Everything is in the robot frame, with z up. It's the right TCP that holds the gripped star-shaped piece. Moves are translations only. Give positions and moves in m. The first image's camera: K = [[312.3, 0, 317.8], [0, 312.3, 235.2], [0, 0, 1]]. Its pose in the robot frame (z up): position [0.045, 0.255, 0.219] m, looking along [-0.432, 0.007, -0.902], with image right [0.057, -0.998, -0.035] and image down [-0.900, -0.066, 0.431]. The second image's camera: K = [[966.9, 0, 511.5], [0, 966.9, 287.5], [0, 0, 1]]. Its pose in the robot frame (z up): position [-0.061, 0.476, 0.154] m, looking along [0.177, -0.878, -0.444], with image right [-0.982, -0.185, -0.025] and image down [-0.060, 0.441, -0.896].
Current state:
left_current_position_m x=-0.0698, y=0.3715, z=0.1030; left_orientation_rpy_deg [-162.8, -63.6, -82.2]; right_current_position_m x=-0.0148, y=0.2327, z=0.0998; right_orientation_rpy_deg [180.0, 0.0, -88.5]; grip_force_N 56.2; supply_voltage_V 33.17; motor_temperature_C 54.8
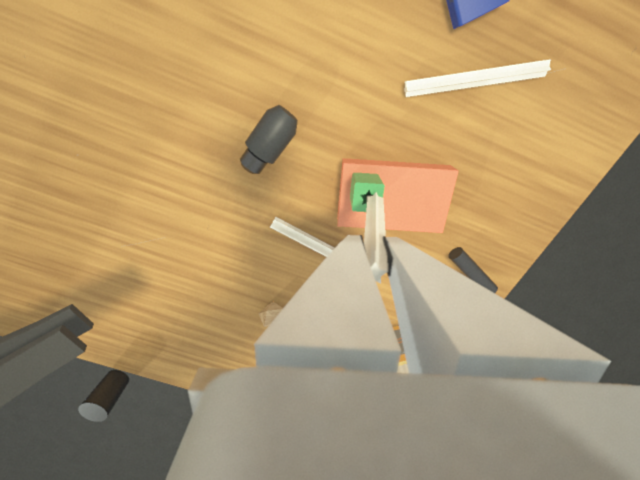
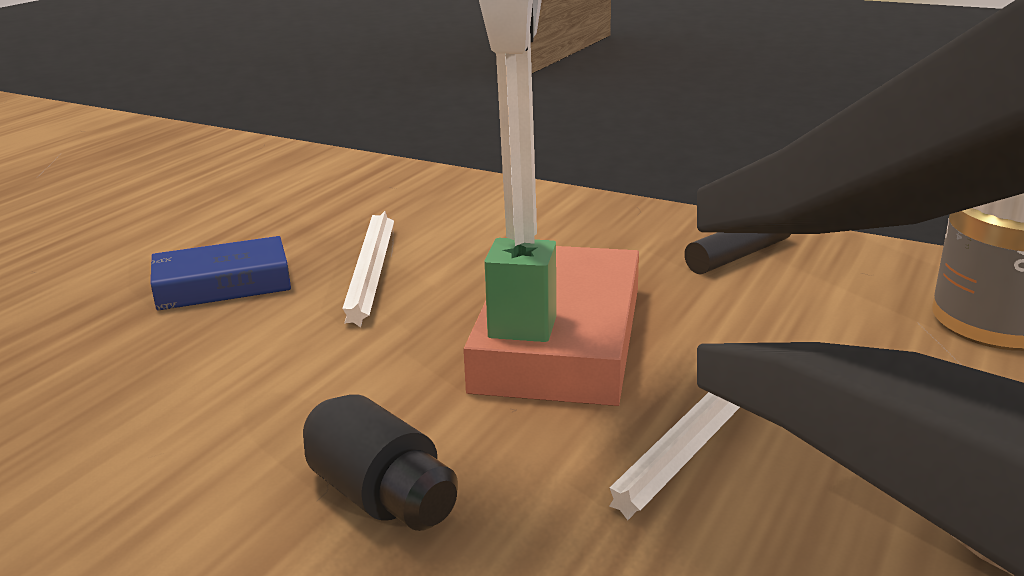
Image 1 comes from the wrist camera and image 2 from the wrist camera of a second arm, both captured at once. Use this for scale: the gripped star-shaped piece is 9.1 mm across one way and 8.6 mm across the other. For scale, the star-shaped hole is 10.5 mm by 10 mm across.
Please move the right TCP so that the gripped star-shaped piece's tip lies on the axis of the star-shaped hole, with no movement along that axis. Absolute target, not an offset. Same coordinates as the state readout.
x=-0.0150, y=0.2366, z=0.0998
